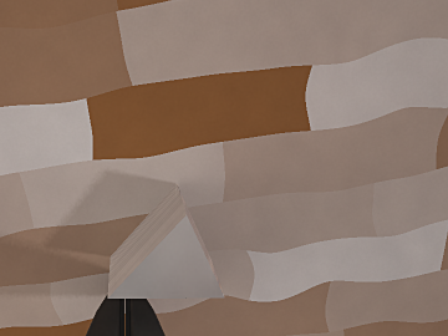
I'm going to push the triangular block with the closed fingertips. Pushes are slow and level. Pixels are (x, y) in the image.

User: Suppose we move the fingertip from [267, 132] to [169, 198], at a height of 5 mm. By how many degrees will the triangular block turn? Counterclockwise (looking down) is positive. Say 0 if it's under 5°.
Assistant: 41
